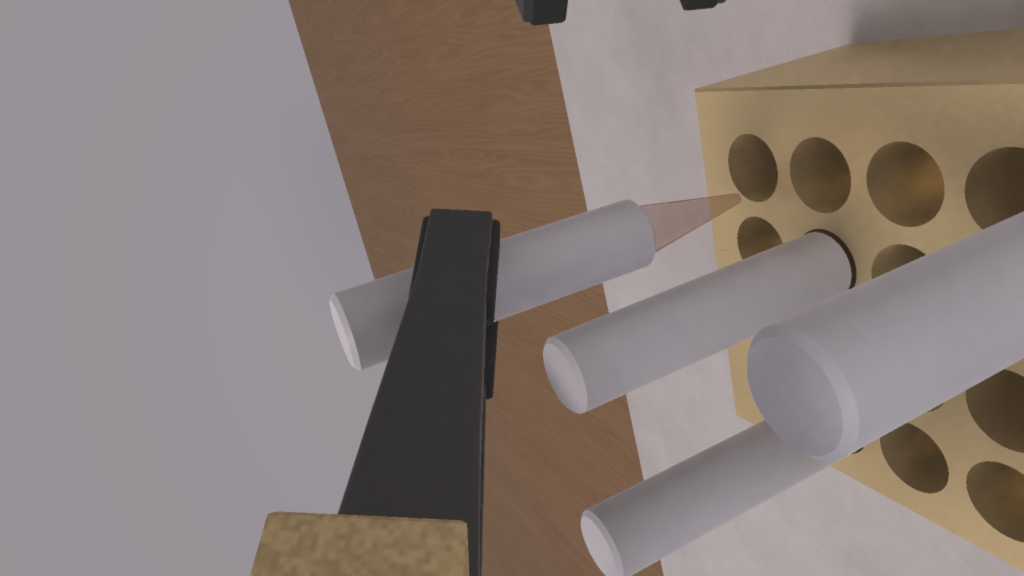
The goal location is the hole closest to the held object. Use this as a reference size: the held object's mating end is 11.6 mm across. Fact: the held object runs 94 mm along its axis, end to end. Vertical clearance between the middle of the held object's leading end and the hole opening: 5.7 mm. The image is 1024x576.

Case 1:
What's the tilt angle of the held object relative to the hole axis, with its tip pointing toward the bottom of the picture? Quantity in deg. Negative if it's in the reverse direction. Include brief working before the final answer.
Tip at [738, 198]
50 mm back along its center line: [547, 263]
If it were straight, that would be at [549, 266]
The difference has a component of 3.9 px toward the top of the picture
At about 4.84 px/mm, that's 3.9 / 4.84 = 0.8 mm
Its rear end leans asin(0.8 / 50) = 1° that way, so its tip points toward the bottom of the picture
Answer: 1
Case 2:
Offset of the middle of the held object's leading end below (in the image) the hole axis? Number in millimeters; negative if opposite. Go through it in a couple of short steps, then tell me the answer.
Tip at [738, 198], hole at [752, 168]
Gap along the axis ≈ 5.7 mm
Pushed straight in, it lands at [757, 191]
Its miss has a component of 23.2 px toward the bottom of the picture
Scale that way ≈ 4.32 px/mm
Offset = 23.2 / 4.32 = 5.4 mm
Answer: 5.4
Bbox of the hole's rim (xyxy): [728, 133, 777, 202]
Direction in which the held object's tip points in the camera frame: [0.89, -0.31, 0.33]
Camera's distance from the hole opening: 17.9 cm
